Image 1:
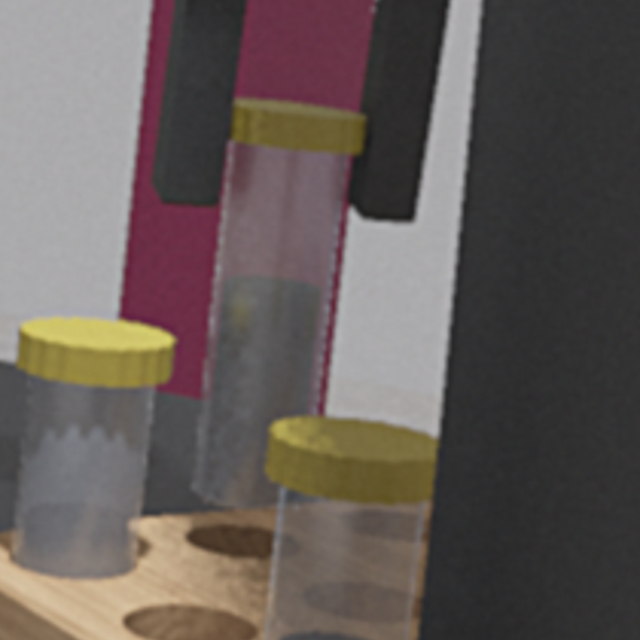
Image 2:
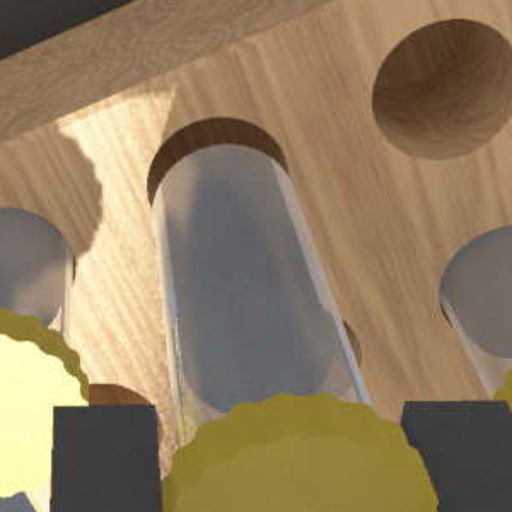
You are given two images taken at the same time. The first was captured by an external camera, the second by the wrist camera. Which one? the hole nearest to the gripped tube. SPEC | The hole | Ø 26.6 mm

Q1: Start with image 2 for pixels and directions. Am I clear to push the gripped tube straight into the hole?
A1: Yes. It's lined up and straight, so guide it straight in.
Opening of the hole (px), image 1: (243,541)
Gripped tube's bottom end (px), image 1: (248,497)
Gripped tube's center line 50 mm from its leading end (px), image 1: (274,277)
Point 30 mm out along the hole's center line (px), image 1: (258,410)
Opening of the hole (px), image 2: (218,184)
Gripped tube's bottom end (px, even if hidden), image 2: (223,208)
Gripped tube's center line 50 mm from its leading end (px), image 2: (259,363)
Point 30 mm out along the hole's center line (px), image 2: (235,261)
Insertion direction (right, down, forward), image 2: [-0.01, -0.50, 0.87]
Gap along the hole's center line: 10.1 mm
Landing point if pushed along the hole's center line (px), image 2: (218,184)
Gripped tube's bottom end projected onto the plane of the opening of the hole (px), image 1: (243,541)
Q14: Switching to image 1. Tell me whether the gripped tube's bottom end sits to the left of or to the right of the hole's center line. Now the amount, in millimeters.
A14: 0.0 mm
